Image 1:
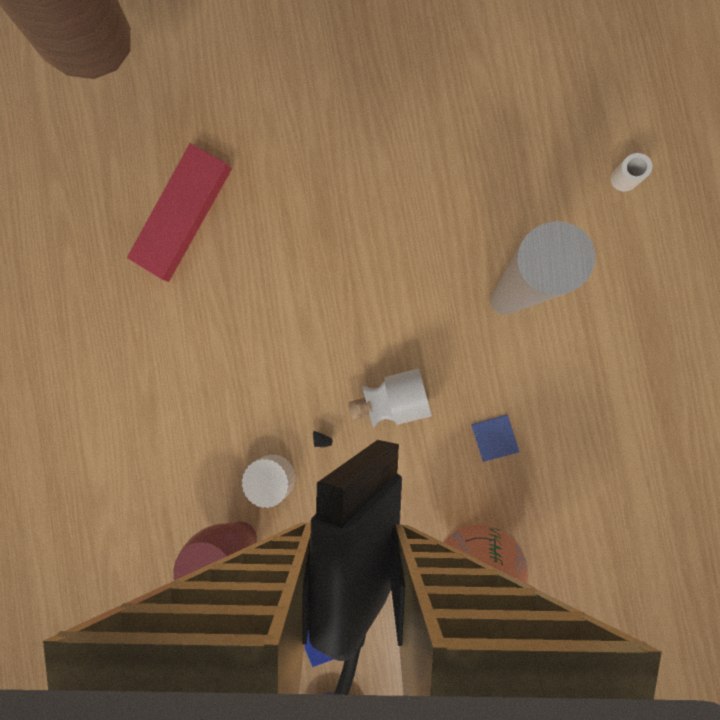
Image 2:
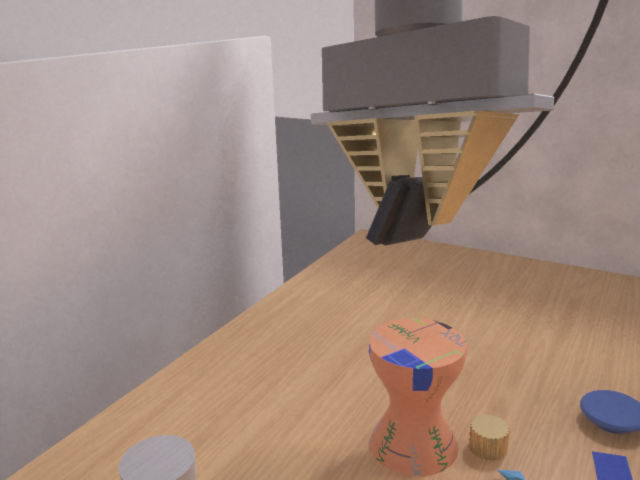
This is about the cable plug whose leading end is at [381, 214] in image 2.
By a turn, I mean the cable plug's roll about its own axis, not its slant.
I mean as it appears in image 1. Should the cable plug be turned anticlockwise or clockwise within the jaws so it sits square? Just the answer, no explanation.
anticlockwise

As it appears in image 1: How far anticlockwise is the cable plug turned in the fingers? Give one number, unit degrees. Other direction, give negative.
-28

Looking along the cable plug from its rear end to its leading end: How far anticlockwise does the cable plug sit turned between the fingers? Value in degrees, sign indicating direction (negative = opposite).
+28

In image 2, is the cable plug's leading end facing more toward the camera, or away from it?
toward

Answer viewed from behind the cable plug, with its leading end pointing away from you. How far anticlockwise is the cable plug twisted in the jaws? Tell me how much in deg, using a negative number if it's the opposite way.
+28
